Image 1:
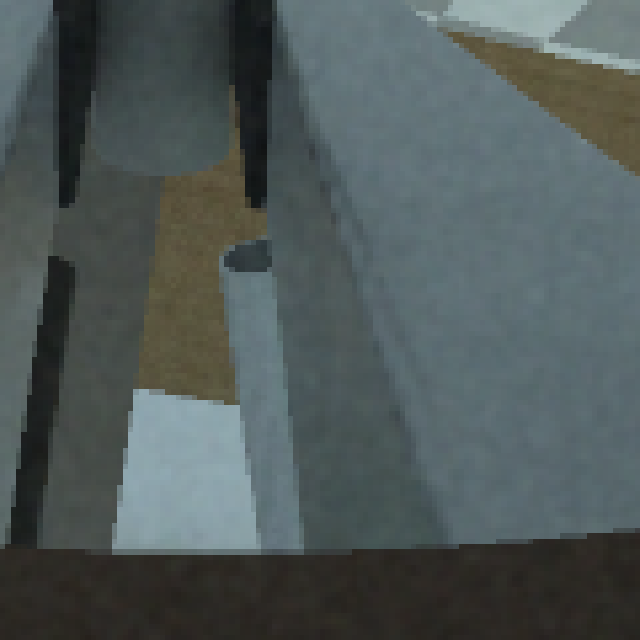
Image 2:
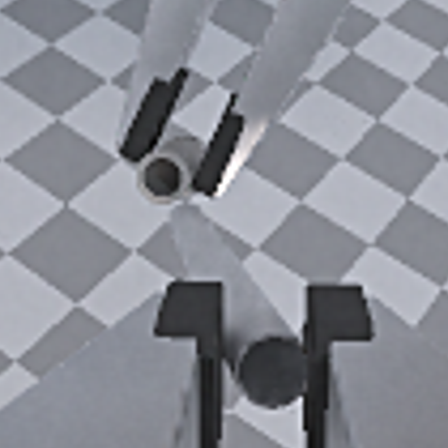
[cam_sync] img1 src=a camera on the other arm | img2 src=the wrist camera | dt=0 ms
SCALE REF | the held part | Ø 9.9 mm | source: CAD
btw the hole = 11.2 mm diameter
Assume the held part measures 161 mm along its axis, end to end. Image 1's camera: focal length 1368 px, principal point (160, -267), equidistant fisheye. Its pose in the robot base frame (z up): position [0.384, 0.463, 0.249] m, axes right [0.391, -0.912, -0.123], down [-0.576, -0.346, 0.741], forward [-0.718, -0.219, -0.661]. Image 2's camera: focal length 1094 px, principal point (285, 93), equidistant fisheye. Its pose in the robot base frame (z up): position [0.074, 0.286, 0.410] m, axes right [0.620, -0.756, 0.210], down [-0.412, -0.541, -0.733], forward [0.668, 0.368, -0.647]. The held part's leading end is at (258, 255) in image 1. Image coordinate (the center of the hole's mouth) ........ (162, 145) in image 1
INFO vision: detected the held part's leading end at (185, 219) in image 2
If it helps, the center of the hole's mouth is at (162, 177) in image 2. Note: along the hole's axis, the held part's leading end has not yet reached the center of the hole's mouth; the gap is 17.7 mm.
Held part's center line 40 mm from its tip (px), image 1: (292, 511)
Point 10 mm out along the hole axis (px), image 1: (161, 222)
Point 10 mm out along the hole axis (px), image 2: (157, 180)
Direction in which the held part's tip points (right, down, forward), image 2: [-0.16, 0.00, 0.99]
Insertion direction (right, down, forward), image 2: [0.01, 0.00, 1.00]
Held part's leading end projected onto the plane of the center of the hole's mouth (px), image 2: (192, 212)
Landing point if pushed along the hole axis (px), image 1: (264, 126)
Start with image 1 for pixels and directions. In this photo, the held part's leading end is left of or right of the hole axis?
Right
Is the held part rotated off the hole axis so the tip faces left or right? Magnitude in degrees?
Left, 9°
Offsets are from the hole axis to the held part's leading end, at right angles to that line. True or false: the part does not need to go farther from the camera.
True
